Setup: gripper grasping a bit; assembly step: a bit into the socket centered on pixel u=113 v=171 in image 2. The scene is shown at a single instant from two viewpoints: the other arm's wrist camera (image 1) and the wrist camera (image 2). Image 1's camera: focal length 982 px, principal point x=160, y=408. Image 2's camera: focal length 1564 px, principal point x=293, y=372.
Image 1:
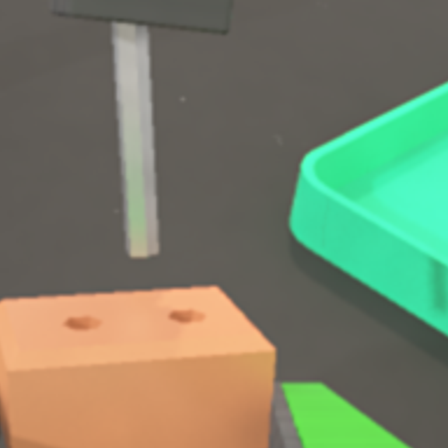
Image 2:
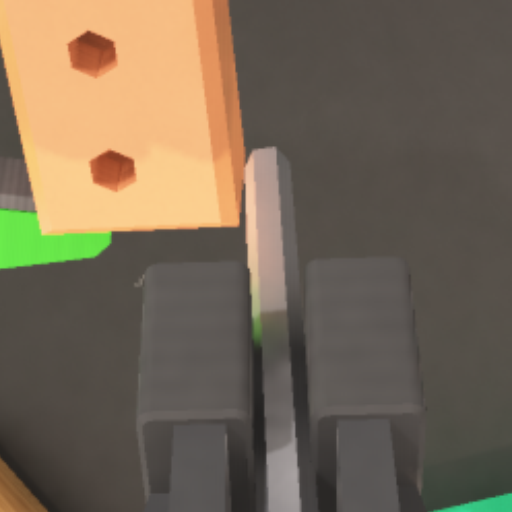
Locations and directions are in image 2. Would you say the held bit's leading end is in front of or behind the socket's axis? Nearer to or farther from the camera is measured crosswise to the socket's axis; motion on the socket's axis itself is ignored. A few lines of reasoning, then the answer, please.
Image 2: tip at x=267, y=164, socket at x=113, y=171
Image 1: tip at x=142, y=254, socket at x=187, y=316
Let g be the gap along the axis, d the offset away from image 2's camera, and s the offset to the right in image 2
s ≈ 16.0 mm
In image 2 it looks -4.2 mm out along the axis: 0.56 g + 0.83 d - 0.07 s = -4.2
In image 1 it looks 8.7 mm out along the axis: 0.94 g + 0.01 d + 0.34 s = 8.7
Solving: g = 3.5 mm, d = -6.1 mm
Answer: in front

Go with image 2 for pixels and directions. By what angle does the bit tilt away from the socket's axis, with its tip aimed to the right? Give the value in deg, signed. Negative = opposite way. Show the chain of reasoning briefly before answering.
Tip at x=267, y=164
50 mm back along its center line: x=285, y=477
If it were straight, that would be at x=242, y=504
The difference has a component of 36.9 px to the right
At about 12.54 px/mm, that's 36.9 / 12.54 = 2.9 mm
Its tail end leans asin(2.9 / 50) = 3° that way, so its tip points to the left
Answer: -3

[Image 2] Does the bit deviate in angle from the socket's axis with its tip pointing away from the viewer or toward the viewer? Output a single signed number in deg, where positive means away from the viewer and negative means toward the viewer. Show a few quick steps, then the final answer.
Tip at x=267, y=164
50 mm back along its center line: x=285, y=477
If it were straight, that would be at x=242, y=504
The difference has a component of 30.8 px toward the viewer
At about 9.02 px/mm, that's 30.8 / 9.02 = 3.4 mm
Its tail end leans asin(3.4 / 50) = 4° that way, so its tip points away from the viewer
Answer: 4
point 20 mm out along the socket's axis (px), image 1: x=192, y=164
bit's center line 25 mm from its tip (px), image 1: x=132, y=74
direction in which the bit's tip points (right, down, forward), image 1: [0.05, 0.93, 0.38]
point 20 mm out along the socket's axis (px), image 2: x=89, y=282
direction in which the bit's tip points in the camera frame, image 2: [-0.04, -0.60, 0.80]
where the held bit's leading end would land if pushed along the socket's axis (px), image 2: x=268, y=146
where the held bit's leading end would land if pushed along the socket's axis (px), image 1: x=142, y=277

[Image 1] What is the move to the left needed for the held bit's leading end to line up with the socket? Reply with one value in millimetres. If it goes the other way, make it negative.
-6.4

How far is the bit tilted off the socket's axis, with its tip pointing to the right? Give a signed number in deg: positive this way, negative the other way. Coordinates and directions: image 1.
4

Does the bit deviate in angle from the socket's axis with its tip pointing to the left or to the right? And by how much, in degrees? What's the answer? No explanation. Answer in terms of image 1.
right, 4°
